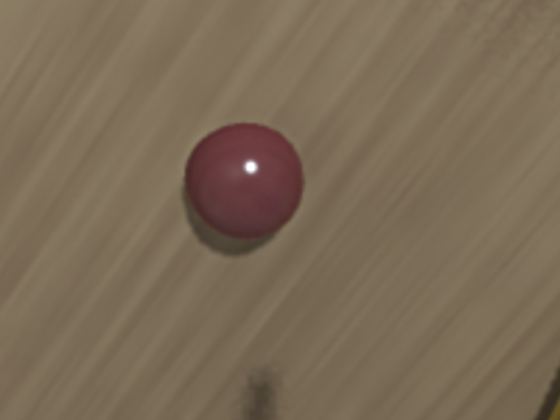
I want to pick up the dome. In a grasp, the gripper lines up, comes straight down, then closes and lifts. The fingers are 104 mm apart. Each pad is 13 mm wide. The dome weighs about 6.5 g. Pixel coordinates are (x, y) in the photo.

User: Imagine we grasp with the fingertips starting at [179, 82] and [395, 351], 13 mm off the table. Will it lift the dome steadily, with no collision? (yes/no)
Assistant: no
